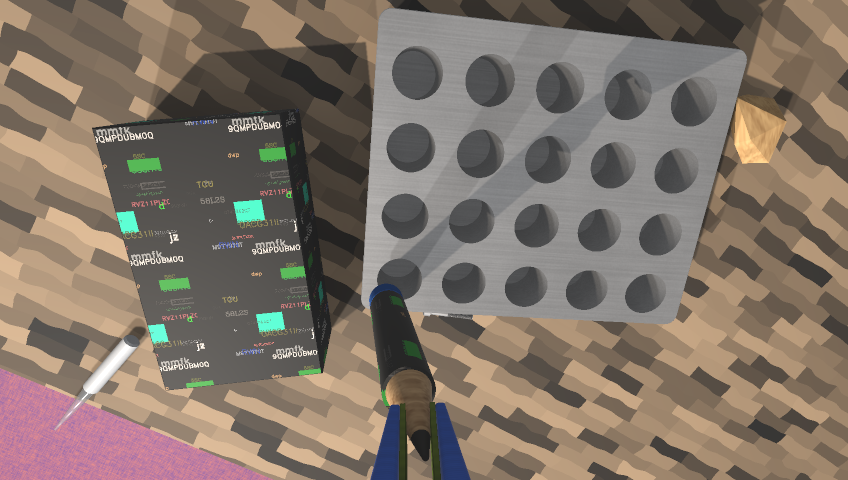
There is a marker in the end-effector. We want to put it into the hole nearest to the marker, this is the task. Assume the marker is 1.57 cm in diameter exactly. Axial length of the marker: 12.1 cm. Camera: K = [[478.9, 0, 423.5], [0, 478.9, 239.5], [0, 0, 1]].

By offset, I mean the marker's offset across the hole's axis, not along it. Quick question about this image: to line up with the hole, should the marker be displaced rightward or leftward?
It should be displaced rightward.
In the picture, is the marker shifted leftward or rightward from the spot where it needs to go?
It's shifted leftward.
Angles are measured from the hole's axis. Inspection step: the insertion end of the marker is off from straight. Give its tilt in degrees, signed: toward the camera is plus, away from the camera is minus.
-7°
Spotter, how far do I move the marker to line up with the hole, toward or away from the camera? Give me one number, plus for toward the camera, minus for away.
+5.1 mm
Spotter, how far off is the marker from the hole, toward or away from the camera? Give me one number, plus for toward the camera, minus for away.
-5.1 mm
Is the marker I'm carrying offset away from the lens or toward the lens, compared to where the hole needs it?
It's offset away from the lens.
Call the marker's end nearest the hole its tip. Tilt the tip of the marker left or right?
Right
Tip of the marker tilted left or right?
Left
